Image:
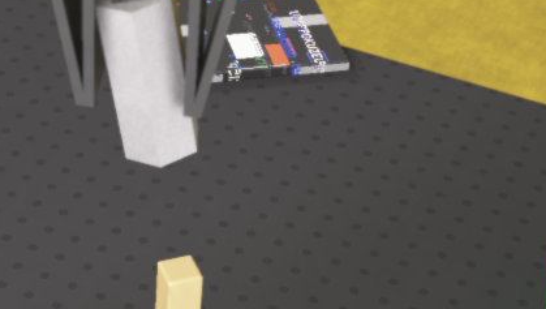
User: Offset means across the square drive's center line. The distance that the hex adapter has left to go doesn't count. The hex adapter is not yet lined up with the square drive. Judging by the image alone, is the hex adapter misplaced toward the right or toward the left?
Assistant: Toward the left

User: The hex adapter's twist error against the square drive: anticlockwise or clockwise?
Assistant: The twist error is clockwise.

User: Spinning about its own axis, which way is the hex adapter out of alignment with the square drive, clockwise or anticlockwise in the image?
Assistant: It's out clockwise.

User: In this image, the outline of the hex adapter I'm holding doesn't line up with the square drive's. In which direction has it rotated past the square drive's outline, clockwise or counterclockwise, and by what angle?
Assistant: Clockwise, 22°.

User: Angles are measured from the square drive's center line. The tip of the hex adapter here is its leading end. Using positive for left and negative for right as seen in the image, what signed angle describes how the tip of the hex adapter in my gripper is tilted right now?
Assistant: -11°

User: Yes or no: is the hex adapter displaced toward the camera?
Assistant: Yes

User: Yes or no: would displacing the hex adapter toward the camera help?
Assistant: No
